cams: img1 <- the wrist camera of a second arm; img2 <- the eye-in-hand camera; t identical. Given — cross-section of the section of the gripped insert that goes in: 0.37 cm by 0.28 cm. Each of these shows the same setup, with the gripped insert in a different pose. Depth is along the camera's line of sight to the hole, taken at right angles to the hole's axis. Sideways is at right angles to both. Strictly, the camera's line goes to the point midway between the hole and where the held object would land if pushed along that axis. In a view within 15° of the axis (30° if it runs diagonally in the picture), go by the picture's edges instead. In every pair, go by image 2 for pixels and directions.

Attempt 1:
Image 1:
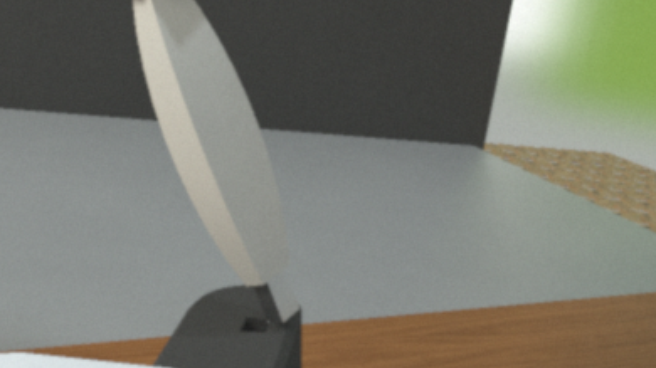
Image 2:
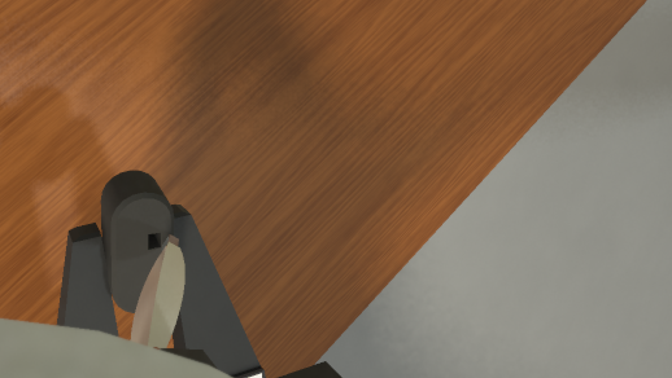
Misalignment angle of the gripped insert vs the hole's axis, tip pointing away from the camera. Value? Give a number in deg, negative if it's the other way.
10
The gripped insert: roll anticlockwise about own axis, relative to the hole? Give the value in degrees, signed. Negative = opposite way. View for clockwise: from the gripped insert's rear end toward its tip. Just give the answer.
-30
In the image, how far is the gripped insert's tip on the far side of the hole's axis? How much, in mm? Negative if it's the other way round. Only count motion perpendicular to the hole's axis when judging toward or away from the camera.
2
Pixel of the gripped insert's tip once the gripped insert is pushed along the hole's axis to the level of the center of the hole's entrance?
(169, 239)
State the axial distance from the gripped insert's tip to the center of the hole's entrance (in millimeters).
1 mm

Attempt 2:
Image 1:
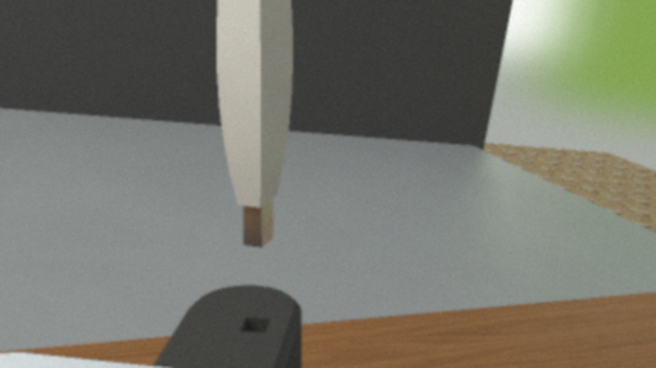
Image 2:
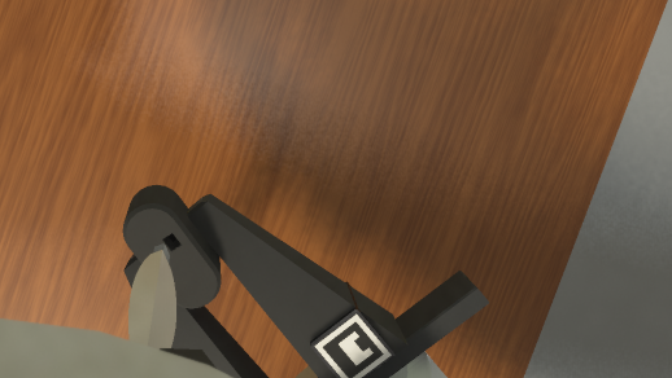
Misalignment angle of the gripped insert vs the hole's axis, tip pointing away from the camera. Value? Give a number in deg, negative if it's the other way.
0
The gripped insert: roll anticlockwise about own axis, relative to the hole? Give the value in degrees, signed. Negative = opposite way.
-13
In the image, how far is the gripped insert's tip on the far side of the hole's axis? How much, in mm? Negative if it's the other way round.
-2
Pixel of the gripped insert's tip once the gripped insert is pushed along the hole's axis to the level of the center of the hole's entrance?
(164, 234)
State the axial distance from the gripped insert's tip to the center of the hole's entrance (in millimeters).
10 mm
